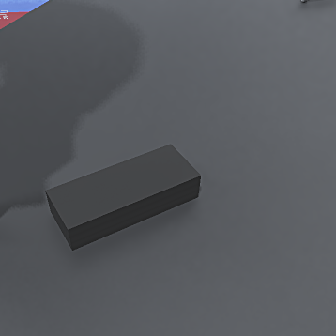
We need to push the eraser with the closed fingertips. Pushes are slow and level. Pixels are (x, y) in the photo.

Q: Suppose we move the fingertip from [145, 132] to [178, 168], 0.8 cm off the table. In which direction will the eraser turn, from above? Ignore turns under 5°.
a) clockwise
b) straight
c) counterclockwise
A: a
